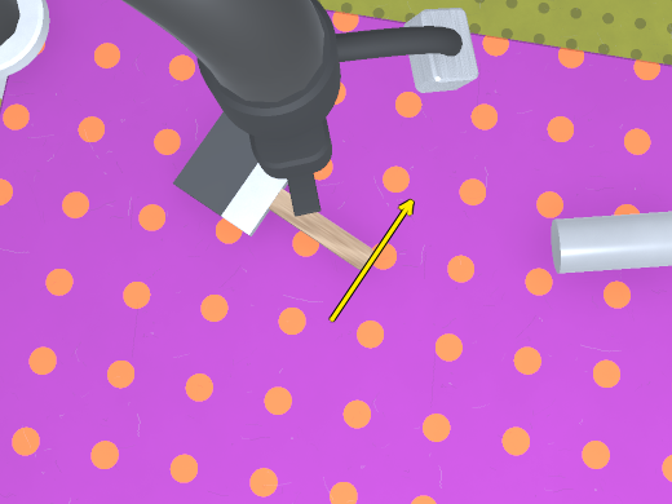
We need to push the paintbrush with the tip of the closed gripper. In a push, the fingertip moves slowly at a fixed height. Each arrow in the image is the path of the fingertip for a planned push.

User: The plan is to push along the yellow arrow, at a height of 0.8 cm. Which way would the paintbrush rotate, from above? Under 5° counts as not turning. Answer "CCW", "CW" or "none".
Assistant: CCW
